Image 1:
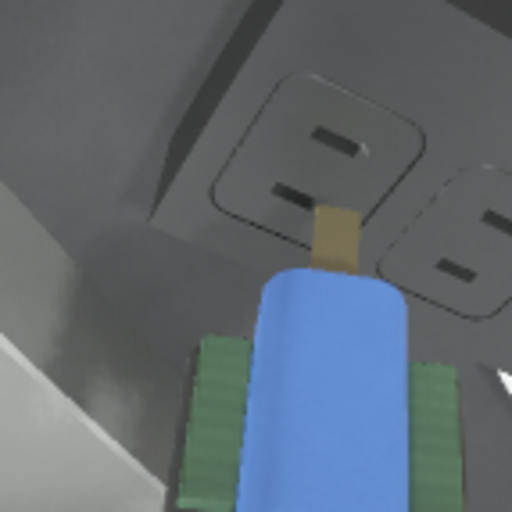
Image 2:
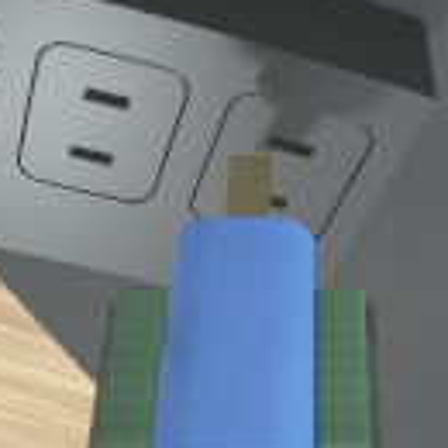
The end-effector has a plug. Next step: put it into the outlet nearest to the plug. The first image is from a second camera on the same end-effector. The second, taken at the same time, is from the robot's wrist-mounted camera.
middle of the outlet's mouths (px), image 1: (314, 169)
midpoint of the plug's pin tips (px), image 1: (329, 241)
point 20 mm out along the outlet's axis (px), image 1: (306, 261)
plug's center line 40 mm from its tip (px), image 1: (317, 467)
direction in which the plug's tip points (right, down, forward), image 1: [0.00, -0.80, 0.60]
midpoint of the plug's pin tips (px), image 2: (252, 186)
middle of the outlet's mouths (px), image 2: (278, 174)
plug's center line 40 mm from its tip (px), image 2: (239, 404)
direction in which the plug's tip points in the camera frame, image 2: [0.00, -0.80, 0.60]
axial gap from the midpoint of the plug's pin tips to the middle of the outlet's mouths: 9.2 mm
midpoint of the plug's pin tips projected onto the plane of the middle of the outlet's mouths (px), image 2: (254, 148)
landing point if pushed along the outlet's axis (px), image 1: (332, 201)

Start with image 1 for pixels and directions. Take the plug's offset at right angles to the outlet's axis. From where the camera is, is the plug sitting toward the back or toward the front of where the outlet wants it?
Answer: back

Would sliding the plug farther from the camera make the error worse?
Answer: Yes

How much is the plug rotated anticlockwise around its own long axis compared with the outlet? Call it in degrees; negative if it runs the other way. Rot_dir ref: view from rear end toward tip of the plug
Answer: 19

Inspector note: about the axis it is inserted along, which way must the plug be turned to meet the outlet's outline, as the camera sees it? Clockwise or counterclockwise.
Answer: clockwise

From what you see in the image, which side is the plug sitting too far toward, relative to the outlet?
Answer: The right

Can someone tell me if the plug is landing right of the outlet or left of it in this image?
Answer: It's landing right of it.

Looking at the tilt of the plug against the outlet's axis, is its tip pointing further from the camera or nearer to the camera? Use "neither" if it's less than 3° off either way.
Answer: neither

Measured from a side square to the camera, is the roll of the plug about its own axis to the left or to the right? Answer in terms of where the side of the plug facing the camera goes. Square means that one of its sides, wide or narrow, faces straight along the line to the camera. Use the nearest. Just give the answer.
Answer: right
